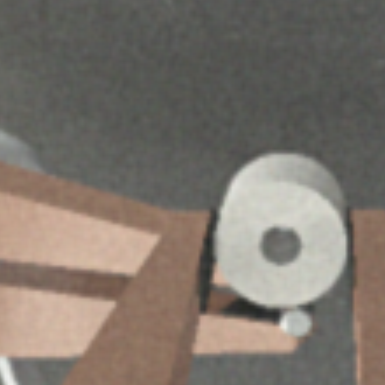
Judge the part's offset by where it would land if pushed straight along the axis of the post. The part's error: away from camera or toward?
Toward the camera.
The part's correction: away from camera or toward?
Away from the camera.
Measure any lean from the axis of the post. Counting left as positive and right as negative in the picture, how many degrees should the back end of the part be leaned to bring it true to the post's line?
-6.2°
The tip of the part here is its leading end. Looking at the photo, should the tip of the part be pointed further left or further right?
It should be pointed further left.
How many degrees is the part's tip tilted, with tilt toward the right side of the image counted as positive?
6.2°
